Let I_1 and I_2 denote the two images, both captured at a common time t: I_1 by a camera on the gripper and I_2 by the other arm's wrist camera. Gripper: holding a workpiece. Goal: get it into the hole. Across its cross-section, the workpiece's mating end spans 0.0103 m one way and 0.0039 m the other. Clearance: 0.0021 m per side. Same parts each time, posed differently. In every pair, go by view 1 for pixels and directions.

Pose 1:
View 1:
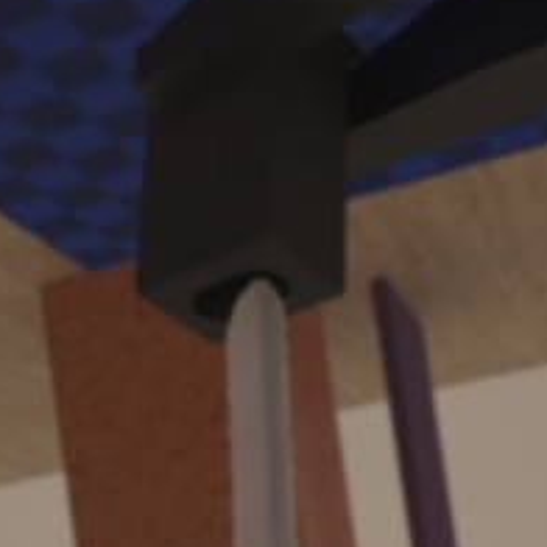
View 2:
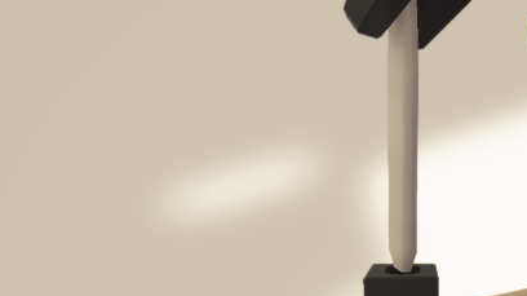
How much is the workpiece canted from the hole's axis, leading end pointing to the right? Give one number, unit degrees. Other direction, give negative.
-4
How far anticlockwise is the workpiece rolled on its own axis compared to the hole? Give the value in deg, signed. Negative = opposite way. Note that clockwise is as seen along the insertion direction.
22
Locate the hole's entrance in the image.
(239, 296)
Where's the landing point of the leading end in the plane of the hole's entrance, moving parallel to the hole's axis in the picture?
(253, 290)

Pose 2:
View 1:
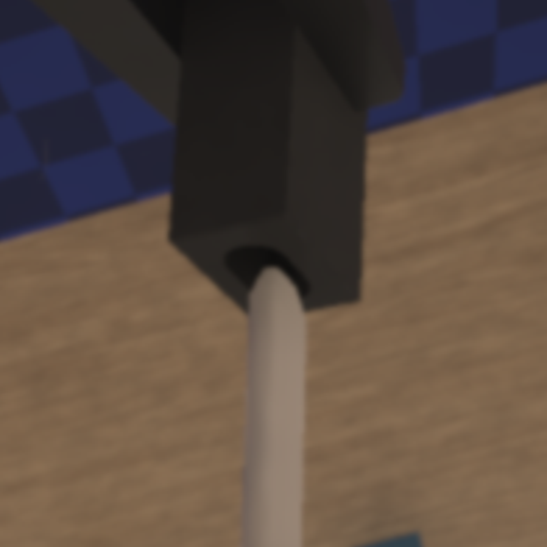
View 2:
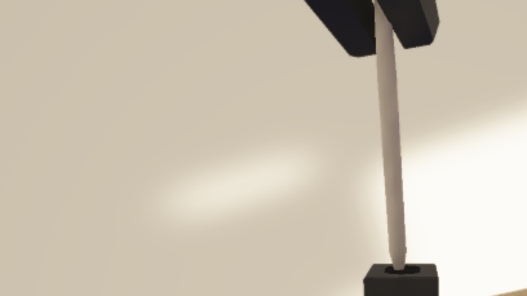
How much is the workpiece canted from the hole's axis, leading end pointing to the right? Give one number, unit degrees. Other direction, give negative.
-1
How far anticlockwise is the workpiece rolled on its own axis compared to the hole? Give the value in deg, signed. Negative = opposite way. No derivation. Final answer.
2
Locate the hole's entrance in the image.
(268, 274)
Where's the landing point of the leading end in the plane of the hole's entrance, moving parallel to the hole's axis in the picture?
(279, 278)
